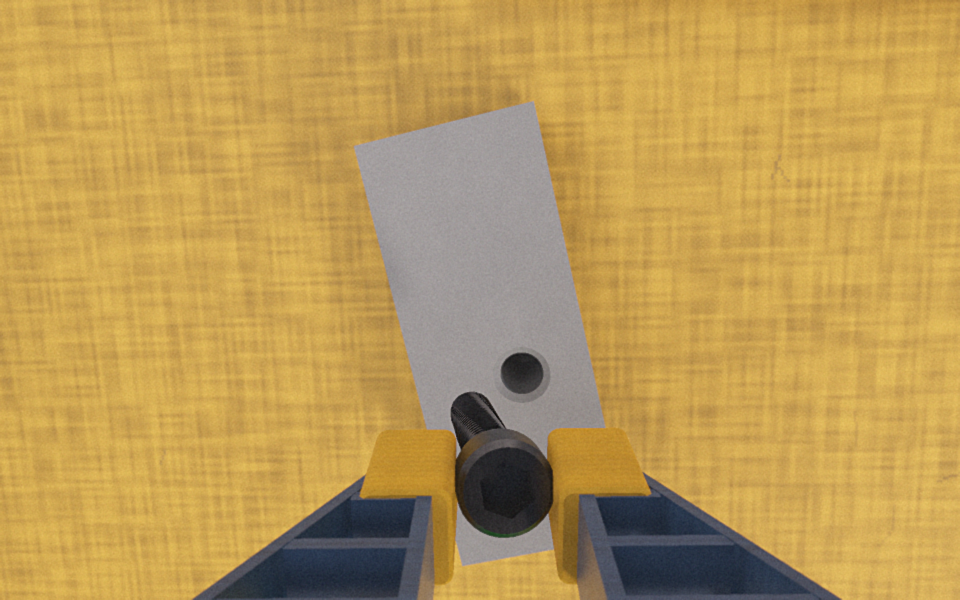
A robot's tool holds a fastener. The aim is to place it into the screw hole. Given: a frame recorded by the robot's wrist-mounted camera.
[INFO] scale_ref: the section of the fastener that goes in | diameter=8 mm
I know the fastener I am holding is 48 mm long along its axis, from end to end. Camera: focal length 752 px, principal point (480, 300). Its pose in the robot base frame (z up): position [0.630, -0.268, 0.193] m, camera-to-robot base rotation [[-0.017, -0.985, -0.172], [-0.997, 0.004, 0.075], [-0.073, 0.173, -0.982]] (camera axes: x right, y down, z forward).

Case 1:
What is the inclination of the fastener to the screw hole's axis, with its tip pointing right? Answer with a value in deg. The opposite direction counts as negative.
-9
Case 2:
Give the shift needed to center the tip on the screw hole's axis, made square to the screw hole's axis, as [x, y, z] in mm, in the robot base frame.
[0.9, -9.0, 0.0]
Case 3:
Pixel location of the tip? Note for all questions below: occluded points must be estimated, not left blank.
(470, 411)
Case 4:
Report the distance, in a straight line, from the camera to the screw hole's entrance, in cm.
16.1 cm
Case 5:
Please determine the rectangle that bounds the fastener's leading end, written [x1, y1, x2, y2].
[450, 391, 491, 432]
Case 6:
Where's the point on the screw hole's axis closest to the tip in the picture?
(519, 407)
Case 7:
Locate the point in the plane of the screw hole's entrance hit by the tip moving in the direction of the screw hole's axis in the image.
(479, 378)
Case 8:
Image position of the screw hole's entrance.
(521, 375)
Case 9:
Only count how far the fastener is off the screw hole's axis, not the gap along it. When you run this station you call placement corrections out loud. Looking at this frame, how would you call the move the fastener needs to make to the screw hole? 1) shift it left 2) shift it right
2
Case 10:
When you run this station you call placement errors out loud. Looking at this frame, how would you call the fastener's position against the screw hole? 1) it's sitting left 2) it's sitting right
1
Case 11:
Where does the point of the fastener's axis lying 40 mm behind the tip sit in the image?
(498, 472)
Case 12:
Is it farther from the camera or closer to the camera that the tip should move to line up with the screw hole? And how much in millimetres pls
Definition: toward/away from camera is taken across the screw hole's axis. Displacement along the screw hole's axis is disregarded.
closer, 2.4 mm
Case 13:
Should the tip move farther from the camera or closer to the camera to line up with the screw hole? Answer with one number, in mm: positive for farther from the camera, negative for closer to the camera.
-2.4
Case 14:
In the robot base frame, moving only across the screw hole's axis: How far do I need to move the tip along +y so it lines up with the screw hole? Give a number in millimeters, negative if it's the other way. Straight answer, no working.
-9.0
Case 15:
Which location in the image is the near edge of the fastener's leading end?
(473, 391)
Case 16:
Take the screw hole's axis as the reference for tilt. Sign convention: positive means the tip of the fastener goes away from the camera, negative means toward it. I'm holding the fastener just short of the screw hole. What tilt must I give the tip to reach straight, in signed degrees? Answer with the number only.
-8
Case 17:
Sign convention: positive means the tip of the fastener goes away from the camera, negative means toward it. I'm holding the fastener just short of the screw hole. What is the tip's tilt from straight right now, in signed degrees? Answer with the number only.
8
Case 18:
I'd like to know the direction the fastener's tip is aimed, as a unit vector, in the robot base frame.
[-0.12, 0.18, -0.98]
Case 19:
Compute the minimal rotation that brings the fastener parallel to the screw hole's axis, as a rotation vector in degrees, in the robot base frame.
[-10, -7, 0]
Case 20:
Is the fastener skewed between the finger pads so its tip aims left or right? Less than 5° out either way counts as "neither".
left
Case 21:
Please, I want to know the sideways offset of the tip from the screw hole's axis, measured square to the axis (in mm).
9.0 mm
